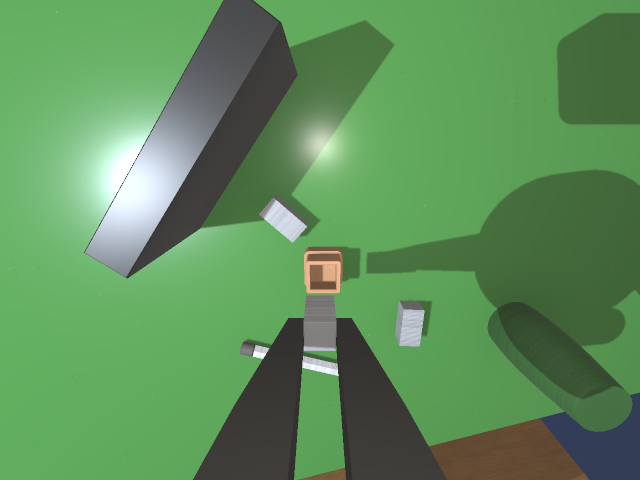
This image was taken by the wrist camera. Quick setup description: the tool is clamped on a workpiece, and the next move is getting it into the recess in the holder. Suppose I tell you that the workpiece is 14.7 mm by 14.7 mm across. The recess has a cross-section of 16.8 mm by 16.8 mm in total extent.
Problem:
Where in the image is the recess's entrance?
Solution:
[323, 277]

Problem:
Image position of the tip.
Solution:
[319, 307]

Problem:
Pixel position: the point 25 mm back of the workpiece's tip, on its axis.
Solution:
[320, 332]

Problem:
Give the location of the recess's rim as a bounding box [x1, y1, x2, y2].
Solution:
[310, 265, 336, 289]

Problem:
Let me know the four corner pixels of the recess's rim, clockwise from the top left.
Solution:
[310, 265], [336, 265], [336, 289], [310, 289]

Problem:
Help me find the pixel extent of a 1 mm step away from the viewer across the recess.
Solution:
1.5

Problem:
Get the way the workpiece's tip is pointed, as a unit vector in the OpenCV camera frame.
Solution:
[0.00, -0.26, 0.97]

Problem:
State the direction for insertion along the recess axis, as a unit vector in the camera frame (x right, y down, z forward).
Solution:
[0.00, -0.27, 0.96]

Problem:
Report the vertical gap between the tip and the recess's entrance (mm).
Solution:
40 mm

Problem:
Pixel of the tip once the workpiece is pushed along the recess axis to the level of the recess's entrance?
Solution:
[319, 279]

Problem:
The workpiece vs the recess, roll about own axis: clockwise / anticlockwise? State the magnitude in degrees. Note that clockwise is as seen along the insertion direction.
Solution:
0°

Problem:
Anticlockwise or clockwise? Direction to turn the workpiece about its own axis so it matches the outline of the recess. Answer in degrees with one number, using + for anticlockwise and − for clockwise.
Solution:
0
